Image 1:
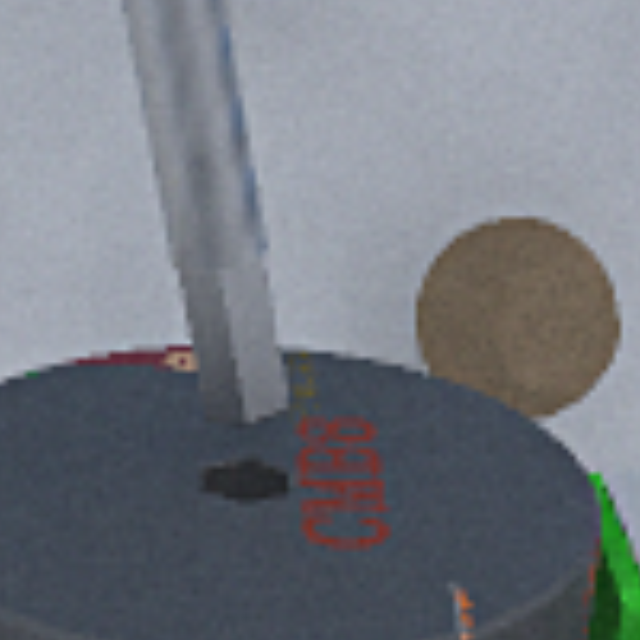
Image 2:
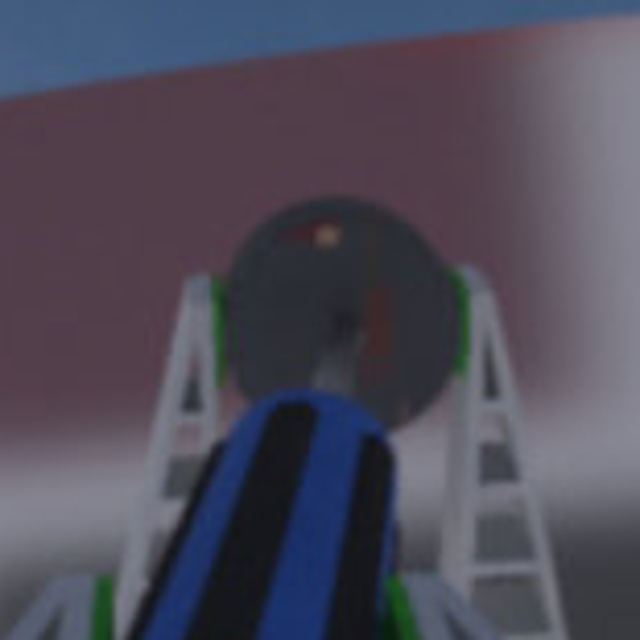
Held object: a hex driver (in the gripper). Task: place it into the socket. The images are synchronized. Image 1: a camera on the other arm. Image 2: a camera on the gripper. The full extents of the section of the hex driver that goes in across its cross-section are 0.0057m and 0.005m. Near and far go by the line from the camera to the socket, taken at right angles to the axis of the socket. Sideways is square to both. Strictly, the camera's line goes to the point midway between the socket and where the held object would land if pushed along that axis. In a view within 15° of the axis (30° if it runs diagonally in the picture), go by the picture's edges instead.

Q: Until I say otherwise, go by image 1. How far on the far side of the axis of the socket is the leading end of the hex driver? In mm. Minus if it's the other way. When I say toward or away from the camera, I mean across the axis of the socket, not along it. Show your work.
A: Image 1: tip at (248,409), socket at (245,479)
Image 2: tip at (348,323), socket at (345,335)
Let g be the gap along the axis, d the offset away from image 1's camera, and s the offset to the right in image 1
s ≈ 0.0 mm
In image 1 it looks 4.2 mm out along the axis: 0.9 g + 0.44 d = 4.2
In image 2 it looks -1.9 mm out along the axis: 0.34 g - 0.87 d + 0.36 s = -1.9
Solving: g = 3.0 mm, d = 3.4 mm
=> 3.4
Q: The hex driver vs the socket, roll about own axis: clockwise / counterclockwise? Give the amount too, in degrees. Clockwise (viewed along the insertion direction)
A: Can't tell exactly from this view: somewhere between 16 degrees clockwise and 15 degrees counterclockwise. A closer look or another angle would help.
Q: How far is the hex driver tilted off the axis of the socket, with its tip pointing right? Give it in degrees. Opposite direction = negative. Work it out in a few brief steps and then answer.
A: Tip at (248,409)
20 mm back along its center line: (189,90)
If it were straight, that would be at (259,86)
The difference has a component of 69.5 px left
At about 17.61 px/mm, that's 69.5 / 17.61 = 3.9 mm
Its back end leans asin(3.9 / 20) = 11° that way, so its tip points right
=> 11
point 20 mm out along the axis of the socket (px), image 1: (257,154)
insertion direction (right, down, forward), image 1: [-0.01, 0.94, 0.34]
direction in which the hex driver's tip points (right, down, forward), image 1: [0.18, 0.93, 0.32]
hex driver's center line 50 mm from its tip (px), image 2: (319,432)
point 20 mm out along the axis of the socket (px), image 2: (359,375)
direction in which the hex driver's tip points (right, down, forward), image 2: [0.20, -0.40, 0.89]
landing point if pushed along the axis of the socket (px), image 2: (346,317)
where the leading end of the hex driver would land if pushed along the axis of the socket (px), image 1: (246,455)
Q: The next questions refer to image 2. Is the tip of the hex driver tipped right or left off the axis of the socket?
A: right
